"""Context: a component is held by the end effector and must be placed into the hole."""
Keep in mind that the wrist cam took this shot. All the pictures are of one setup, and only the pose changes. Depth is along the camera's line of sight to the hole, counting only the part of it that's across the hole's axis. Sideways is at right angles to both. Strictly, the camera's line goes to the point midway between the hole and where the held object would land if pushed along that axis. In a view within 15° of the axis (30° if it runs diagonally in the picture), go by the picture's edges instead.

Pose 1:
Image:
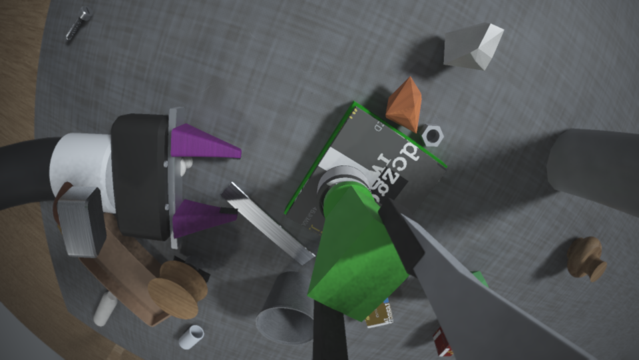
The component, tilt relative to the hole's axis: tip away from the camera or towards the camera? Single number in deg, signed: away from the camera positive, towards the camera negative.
5
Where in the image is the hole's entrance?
(344, 204)
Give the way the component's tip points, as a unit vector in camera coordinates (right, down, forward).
[0.00, -0.29, 0.96]
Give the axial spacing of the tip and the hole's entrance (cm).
0.74 cm

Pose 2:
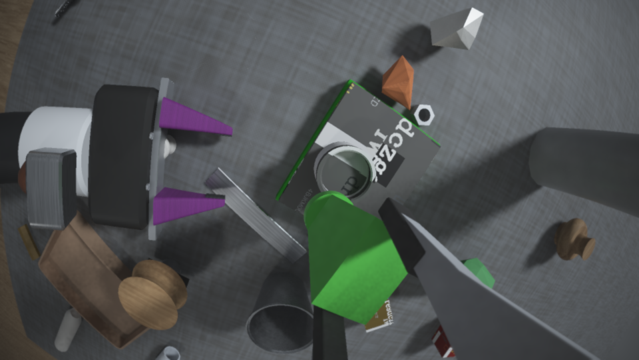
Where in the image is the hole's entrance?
(346, 176)
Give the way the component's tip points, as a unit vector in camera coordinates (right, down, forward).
[-0.18, -0.21, 0.96]
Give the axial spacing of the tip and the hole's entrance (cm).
0.39 cm

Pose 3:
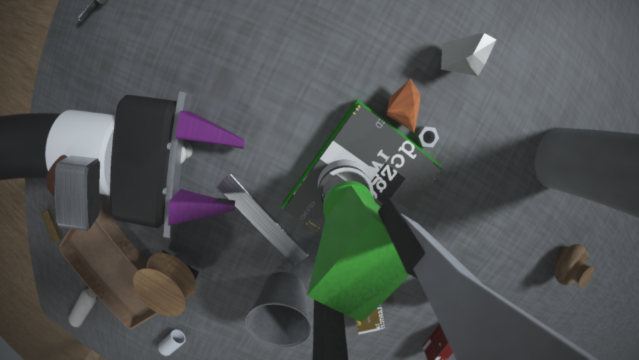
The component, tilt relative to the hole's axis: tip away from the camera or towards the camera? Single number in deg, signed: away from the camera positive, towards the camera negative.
0
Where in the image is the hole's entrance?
(345, 194)
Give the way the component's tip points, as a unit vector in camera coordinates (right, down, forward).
[0.00, -0.29, 0.96]
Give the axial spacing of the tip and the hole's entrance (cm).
1.38 cm

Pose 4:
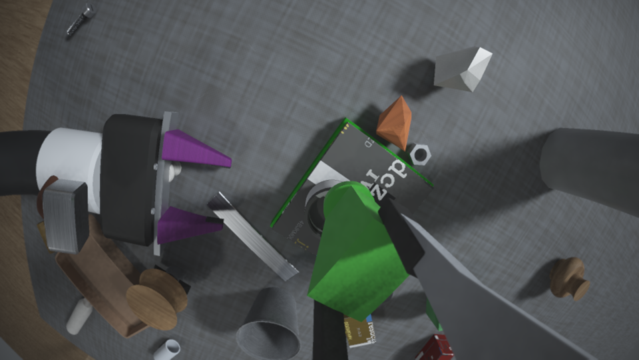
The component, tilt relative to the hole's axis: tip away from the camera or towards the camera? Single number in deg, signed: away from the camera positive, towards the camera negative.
0
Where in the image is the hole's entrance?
(332, 217)
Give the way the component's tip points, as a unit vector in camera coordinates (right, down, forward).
[0.00, -0.29, 0.96]
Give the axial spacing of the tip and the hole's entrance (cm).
0.62 cm

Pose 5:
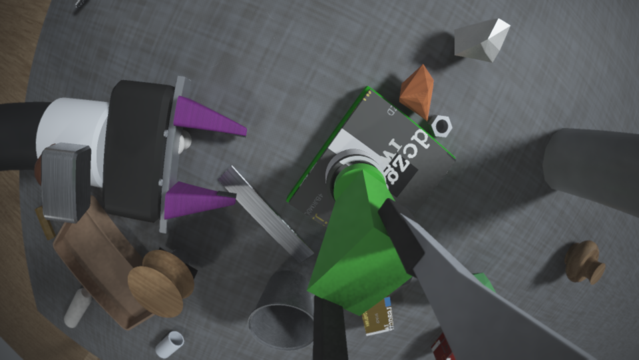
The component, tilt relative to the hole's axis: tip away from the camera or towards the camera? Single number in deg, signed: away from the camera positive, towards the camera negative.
-7
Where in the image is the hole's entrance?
(356, 185)
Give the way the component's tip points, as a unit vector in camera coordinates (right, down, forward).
[0.09, -0.45, 0.89]
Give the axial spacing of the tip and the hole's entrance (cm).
0.32 cm

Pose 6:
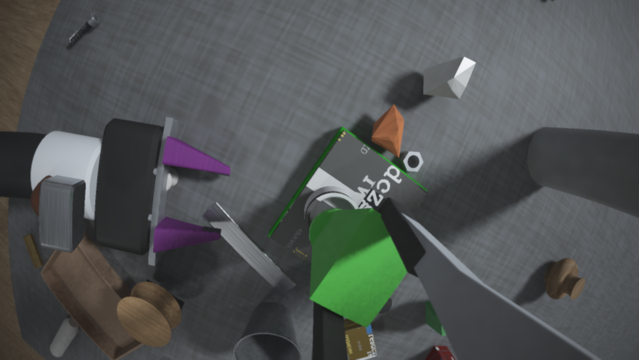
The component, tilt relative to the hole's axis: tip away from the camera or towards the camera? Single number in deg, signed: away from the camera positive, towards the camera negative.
7
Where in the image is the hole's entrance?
(333, 220)
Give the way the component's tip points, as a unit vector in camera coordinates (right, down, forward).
[-0.14, -0.02, 0.99]
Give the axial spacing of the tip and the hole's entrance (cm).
1.02 cm

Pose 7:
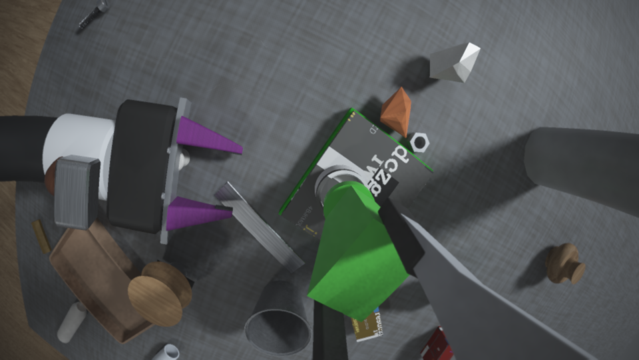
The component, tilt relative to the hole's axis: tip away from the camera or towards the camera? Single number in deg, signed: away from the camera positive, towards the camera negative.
-2
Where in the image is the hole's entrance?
(343, 197)
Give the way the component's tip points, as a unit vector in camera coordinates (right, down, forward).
[0.00, -0.29, 0.96]
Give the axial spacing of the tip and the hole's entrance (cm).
1.93 cm
